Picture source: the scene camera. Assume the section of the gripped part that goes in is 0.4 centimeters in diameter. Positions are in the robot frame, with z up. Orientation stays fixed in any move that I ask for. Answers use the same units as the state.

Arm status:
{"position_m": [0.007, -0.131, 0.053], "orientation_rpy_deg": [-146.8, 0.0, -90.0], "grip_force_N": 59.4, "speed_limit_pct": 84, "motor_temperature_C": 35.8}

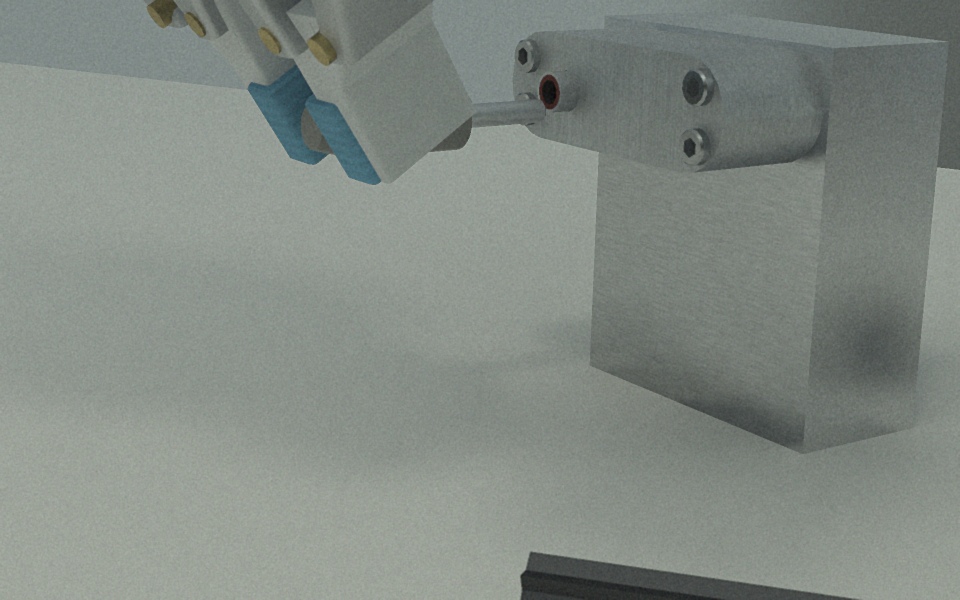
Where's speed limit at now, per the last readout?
84%
